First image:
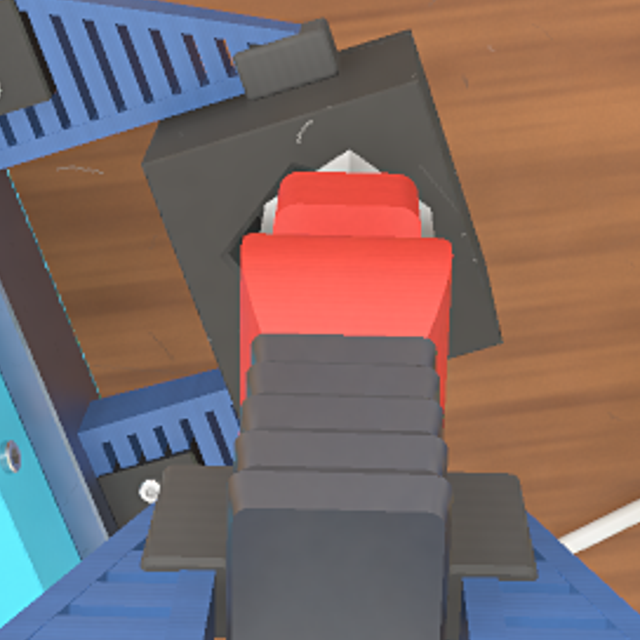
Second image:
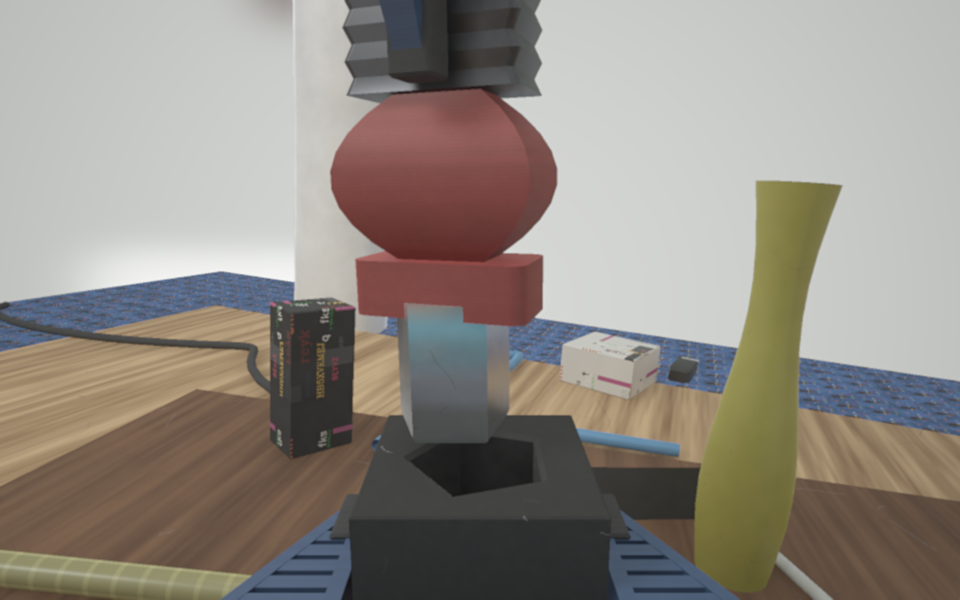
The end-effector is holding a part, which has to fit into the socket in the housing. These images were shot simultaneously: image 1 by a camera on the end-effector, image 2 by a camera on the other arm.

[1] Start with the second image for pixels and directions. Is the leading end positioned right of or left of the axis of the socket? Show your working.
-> Leading end at (454,422), socket at (479,456)
Gap along the axis ≈ 5.1 mm
Pushed straight in, it lands at (454,445)
Its miss has a component of 25.7 px left
Scale that way ≈ 4.87 px/mm
Offset = 25.7 / 4.87 = 5.3 mm
=> Left
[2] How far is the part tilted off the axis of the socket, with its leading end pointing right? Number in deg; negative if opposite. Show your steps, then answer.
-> Leading end at (454,422)
50 mm back along its center line: (447,176)
If it were straight, that would be at (451,176)
The difference has a component of 3.6 px left
At about 5.28 px/mm, that's 3.6 / 5.28 = 0.7 mm
Its rear end leans asin(0.7 / 50) = 1° that way, so its leading end points right
=> +1
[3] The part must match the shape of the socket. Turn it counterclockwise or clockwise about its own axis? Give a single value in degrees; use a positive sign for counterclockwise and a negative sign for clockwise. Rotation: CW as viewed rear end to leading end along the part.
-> +19
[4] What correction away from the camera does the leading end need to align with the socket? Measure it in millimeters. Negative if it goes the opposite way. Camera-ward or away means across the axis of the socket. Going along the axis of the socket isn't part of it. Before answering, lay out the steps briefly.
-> The second image: leading end at (454,422), socket at (479,456)
The first image: leading end at (347,228), socket at (325,256)
Let g be the gap along the axis, d the offset away from the second image's camera, and s the offset to the right in the second image
s ≈ -5.3 mm
In the second image it looks 6.9 mm out along the axis: 0.89 g + 0.46 d + 0.01 s = 6.9
In the first image it looks 2.9 mm across the axis (right is positive): 0.93 d + 0.38 s = 2.9
Solving: g = 5.1 mm, d = 5.3 mm
=> -5.3
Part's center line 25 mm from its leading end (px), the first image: (345,306)
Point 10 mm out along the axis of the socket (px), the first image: (323,286)
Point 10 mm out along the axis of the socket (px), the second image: (479,410)
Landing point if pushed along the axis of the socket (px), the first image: (347,214)
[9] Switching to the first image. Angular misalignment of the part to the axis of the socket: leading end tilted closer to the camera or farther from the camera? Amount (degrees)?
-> 1° farther
